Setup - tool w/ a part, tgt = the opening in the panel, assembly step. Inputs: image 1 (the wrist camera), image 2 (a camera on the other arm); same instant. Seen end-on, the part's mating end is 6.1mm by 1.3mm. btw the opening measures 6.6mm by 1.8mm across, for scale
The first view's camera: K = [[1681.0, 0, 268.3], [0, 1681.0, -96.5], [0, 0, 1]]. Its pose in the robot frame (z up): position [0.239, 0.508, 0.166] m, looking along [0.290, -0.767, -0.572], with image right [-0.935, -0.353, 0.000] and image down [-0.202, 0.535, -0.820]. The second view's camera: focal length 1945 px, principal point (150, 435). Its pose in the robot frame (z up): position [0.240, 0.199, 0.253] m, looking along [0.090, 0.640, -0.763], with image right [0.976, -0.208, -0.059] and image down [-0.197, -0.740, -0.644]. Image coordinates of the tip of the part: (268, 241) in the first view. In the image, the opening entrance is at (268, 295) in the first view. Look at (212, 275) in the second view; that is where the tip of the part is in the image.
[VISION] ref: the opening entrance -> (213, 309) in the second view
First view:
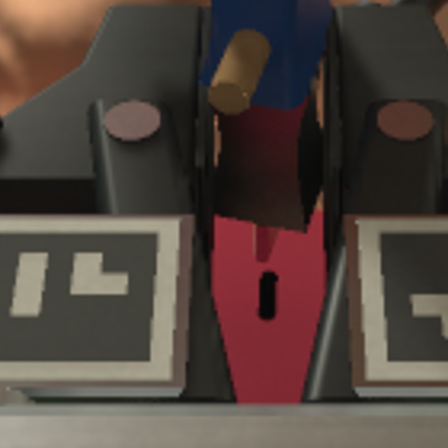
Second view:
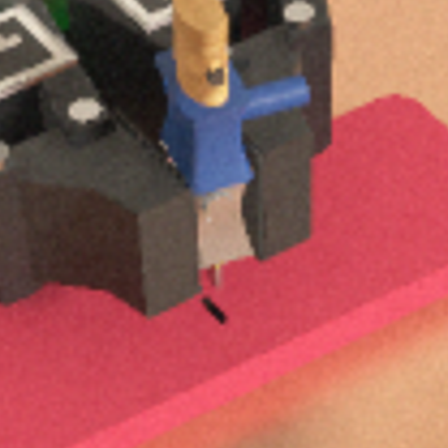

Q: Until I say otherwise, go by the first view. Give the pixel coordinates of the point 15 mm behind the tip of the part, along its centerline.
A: (268, 125)
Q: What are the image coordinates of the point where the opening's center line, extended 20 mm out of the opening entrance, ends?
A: (267, 146)
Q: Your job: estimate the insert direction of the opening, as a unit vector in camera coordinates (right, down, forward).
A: [0.00, 0.82, 0.57]
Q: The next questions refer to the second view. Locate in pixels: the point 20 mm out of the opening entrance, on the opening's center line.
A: (209, 214)
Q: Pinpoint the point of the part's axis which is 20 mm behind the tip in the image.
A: (207, 176)
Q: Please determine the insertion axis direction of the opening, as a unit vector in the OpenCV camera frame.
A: [0.06, 0.64, 0.76]
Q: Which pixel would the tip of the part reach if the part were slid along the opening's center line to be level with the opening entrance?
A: (213, 310)
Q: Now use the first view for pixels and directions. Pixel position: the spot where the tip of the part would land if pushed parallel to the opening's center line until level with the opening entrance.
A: (268, 294)
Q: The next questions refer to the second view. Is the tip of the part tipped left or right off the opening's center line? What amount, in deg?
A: 0°
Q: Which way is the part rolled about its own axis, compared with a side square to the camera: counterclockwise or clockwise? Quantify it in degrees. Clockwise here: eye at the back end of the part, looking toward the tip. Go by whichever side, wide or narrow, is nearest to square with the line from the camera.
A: Unclear from this view: somewhere between 11° clockwise and 25° counterclockwise. I'd look again from closer, or from another side.
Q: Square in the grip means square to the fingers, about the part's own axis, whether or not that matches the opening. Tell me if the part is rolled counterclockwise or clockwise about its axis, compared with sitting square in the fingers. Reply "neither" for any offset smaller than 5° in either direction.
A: clockwise
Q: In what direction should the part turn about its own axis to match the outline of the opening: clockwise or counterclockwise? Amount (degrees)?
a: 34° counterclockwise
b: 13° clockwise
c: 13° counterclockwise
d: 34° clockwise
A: c
